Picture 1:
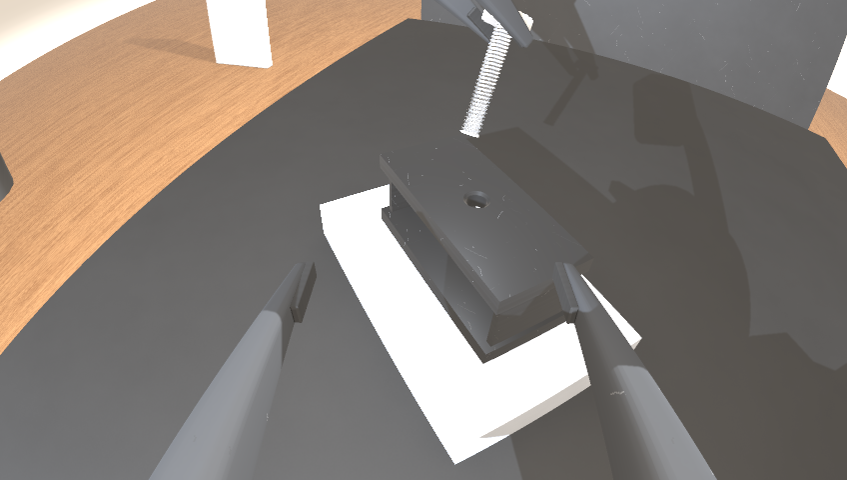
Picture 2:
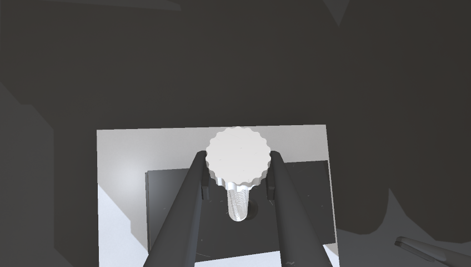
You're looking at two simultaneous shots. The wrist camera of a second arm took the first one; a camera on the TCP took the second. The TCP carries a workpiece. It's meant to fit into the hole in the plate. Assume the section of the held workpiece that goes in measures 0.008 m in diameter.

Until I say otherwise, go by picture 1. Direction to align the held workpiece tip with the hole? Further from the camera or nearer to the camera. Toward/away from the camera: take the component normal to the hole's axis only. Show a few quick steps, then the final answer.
Picture 1: tip at (469, 134), hole at (477, 199)
Picture 2: tip at (238, 212), hole at (247, 208)
Let g be the gap along the axis, d the offset away from picture 1's camera, and s the offset to the right in picture 1
s ≈ -6.2 mm
In picture 1 it looks 24.4 mm out along the axis: 0.79 g + 0.61 d + 0.01 s = 24.4
In picture 2 it looks -3.6 mm out along the axis: 0.33 g - 0.89 d + 0.32 s = -3.6
Solving: g = 23.0 mm, d = 10.3 mm
Final answer: Nearer
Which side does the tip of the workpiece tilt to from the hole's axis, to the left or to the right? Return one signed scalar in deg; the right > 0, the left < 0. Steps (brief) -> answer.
Tip at (469, 134)
30 mm back along its center line: (493, 61)
If it were straight, that would be at (476, 62)
The difference has a component of 16.3 px to the right
At about 2.73 px/mm, that's 16.3 / 2.73 = 6.0 mm
Its back end leans asin(6.0 / 30) = 12° that way, so its tip points to the left
Final answer: -12
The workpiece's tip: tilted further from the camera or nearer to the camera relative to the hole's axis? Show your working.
If it were straight, the workpiece would be seen about 60° from end-on
It's seen about 87° from end-on
Its back end leans 87 - 60 = 27° further from the camera, so its tip points nearer to the camera
Final answer: Nearer
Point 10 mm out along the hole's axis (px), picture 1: (479, 178)
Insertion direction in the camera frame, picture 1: [-0.05, 0.72, 0.69]
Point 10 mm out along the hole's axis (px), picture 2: (254, 210)
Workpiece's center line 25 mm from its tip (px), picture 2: (238, 188)
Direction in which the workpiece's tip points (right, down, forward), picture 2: [0.01, 0.53, 0.85]
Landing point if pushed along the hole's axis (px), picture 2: (224, 208)
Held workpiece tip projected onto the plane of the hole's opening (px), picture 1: (463, 182)
